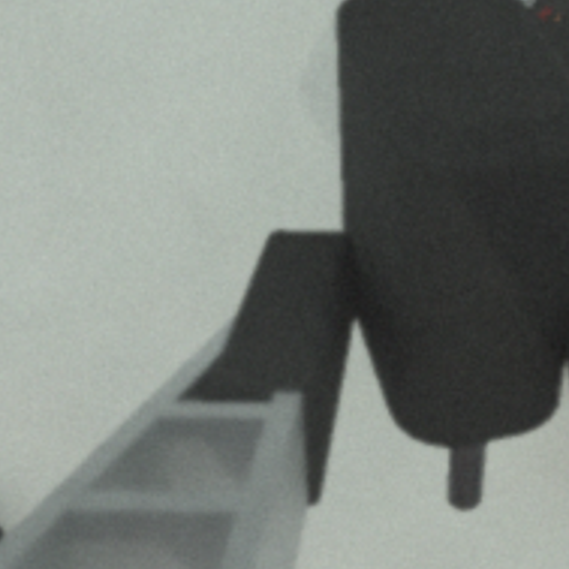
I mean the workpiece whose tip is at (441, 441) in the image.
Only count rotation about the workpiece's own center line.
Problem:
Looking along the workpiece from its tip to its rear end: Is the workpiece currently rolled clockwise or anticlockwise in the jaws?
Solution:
clockwise
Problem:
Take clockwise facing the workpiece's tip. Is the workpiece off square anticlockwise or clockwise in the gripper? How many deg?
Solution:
18° clockwise
